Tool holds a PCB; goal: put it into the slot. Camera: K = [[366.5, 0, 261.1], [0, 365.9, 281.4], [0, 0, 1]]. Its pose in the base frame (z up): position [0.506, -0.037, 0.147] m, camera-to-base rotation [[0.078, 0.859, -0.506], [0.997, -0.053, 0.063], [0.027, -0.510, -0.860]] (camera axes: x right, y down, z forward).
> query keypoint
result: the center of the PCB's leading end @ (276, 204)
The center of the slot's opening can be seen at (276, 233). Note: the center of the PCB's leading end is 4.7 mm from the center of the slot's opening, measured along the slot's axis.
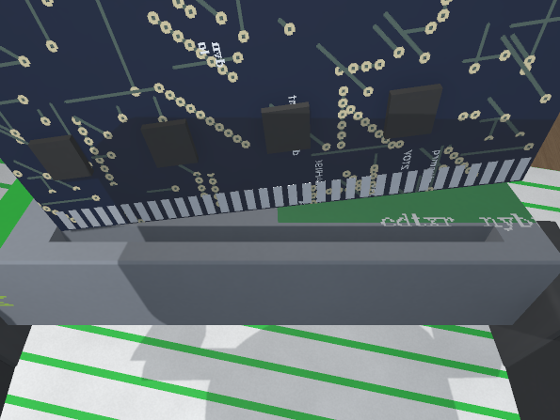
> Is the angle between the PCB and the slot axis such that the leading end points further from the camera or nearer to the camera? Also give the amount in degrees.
further, 5°

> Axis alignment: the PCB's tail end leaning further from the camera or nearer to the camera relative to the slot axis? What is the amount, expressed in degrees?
nearer, 5°

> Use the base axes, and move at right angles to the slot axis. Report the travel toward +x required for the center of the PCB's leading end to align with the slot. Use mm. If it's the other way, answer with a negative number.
+1.0

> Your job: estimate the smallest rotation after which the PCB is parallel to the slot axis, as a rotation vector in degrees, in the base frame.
[-8, -4, -1]

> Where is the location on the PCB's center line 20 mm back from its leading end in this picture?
(256, 60)

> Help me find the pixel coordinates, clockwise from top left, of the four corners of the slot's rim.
(57, 225), (494, 225), (504, 241), (48, 241)

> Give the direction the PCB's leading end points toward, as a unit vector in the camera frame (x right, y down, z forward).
[0.14, 0.58, 0.80]

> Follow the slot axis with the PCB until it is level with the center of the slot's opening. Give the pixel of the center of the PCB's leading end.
(275, 229)

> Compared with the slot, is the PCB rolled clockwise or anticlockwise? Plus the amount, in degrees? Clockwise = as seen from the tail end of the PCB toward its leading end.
0°

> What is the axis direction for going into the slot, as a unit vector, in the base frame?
[0.18, 0.01, -0.98]

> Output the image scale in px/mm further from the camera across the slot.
4.3

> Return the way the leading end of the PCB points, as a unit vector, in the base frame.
[0.10, 0.15, -0.98]

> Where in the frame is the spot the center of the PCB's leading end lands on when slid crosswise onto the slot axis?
(277, 209)

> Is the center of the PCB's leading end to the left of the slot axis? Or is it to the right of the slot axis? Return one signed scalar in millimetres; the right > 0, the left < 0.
-0.1

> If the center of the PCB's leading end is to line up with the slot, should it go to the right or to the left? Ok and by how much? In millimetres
right, 0.1 mm

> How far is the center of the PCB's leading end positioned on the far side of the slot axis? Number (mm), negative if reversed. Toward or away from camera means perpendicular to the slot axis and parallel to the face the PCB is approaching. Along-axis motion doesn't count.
+1.0
